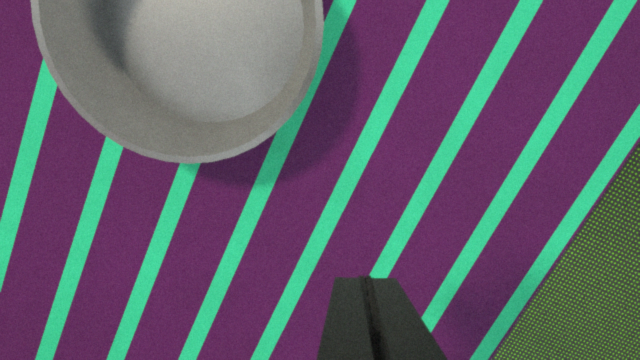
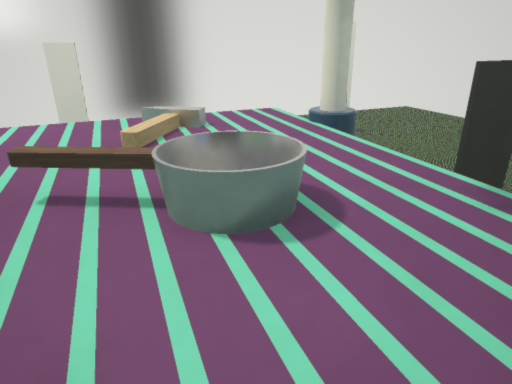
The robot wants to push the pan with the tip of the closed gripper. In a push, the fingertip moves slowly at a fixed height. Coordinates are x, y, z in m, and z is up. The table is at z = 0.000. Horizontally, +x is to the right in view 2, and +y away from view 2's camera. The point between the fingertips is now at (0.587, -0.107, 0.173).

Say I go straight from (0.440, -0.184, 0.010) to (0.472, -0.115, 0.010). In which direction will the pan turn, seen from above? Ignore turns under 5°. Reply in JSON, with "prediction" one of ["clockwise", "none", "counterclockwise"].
{"prediction": "none"}
